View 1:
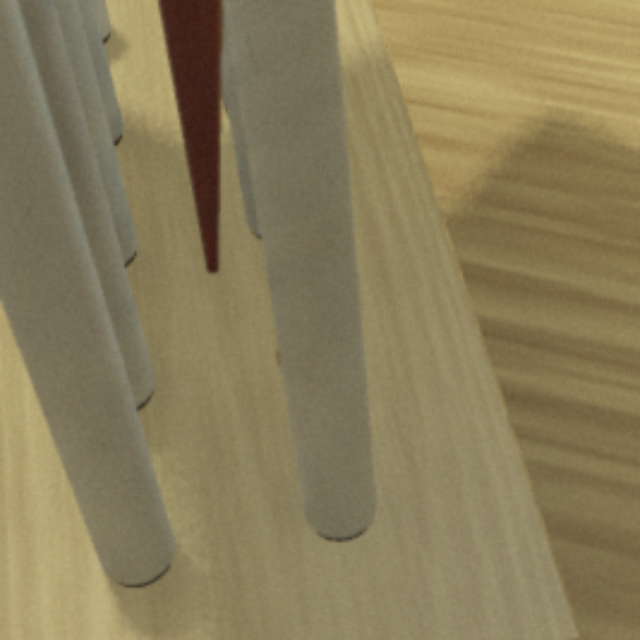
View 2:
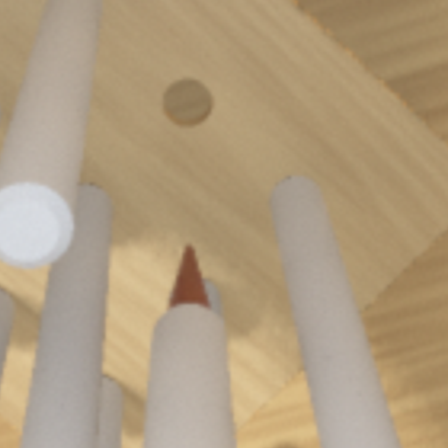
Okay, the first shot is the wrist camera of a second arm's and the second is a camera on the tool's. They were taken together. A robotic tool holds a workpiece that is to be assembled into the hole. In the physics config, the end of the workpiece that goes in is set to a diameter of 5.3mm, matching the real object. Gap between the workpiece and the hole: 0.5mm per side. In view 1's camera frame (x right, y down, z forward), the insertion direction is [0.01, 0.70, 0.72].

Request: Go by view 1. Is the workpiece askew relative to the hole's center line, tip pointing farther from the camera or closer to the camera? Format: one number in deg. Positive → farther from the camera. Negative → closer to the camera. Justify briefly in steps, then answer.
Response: If it were straight, the workpiece would be seen about 41° from end-on
It's seen about 47° from end-on
Its back end leans 47 - 41 = 6° farther from the camera, so its tip points closer to the camera
So: -6
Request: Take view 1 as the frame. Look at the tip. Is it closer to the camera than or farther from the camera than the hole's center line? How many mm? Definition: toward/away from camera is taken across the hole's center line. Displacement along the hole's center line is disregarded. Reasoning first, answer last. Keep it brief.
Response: View 1: tip at (212,269), hole at (306,353)
View 2: tip at (189,248), hole at (187,102)
Let g be the gap along the axis, d the offset away from view 1's camera, and s the offset to the right in view 1
s ≈ -7.4 mm
In view 1 it looks 8.4 mm out along the axis: 0.6 g + 0.8 d + 0.03 s = 8.4
In view 2 it looks 16.3 mm out along the axis: 0.29 g - 0.72 d - 0.63 s = 16.3
Solving: g = 23.4 mm, d = -6.8 mm
So: closer, 6.8 mm
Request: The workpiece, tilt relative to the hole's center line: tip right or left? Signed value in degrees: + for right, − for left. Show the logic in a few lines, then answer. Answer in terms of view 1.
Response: Tip at (212,269)
20 mm back along its center line: (197,84)
If it were straight, that would be at (179,104)
The difference has a component of 20.1 px right
At about 13.09 px/mm, that's 20.1 / 13.09 = 1.5 mm
Its back end leans asin(1.5 / 20) = 4° that way, so its tip points left
So: -4
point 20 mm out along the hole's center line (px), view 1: (289,225)
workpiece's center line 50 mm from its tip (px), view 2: (189,411)
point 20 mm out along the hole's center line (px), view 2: (191,154)
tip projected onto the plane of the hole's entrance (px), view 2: (184,177)
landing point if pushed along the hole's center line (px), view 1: (242,420)
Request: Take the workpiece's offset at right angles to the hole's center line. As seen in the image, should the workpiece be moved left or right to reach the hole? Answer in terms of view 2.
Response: Right
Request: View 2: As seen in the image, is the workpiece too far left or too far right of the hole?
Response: Too far left
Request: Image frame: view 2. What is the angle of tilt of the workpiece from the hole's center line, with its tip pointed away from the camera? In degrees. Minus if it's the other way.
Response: 8
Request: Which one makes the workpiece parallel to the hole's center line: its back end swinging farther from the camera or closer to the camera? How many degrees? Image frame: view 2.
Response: farther, 8 degrees
